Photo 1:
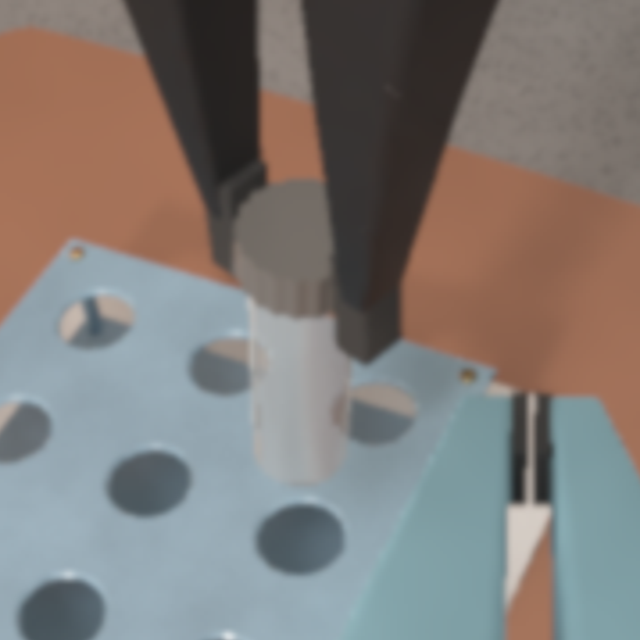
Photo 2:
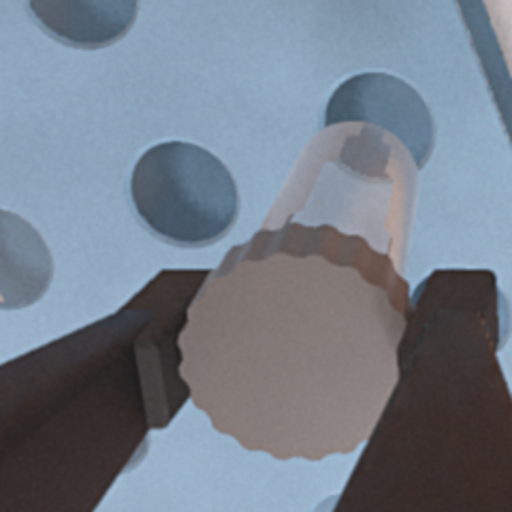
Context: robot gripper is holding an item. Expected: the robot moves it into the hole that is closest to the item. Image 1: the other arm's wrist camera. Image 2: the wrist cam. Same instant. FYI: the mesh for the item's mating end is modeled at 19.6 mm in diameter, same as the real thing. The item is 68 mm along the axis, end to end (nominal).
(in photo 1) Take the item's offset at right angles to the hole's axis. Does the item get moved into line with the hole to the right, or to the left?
left

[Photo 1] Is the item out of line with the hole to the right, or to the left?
right

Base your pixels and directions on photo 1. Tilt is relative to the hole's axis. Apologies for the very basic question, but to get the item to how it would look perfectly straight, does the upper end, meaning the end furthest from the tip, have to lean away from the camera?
Yes

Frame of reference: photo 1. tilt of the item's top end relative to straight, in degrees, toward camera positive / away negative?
+5.2°

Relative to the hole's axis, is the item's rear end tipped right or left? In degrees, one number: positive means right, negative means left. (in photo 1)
4.2

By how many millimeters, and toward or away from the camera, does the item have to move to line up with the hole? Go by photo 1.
2.9 mm away from the camera.

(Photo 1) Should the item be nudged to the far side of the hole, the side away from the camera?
Yes

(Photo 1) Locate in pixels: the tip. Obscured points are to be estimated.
(300, 449)

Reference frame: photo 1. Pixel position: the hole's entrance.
(301, 535)

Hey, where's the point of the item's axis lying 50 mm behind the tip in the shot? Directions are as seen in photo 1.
(302, 296)

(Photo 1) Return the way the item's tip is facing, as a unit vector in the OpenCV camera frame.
[-0.09, 0.56, 0.82]

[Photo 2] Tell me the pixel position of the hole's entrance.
(377, 127)

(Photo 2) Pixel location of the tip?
(357, 180)

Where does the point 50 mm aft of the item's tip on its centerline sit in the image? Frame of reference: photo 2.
(319, 296)

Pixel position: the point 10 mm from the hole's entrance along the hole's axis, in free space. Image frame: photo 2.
(366, 140)

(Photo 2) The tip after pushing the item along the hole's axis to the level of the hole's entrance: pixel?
(397, 127)

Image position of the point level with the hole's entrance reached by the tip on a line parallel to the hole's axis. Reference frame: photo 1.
(312, 544)
